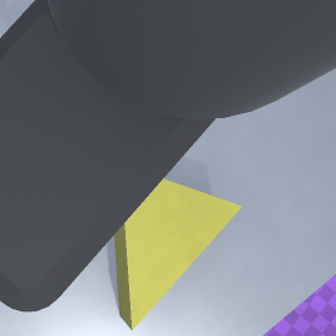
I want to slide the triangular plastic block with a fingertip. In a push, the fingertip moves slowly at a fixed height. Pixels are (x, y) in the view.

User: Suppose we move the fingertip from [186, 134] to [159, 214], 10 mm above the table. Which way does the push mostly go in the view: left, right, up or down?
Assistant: down

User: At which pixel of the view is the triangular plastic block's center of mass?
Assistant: [155, 232]

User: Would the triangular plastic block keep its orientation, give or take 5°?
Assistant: Yes.
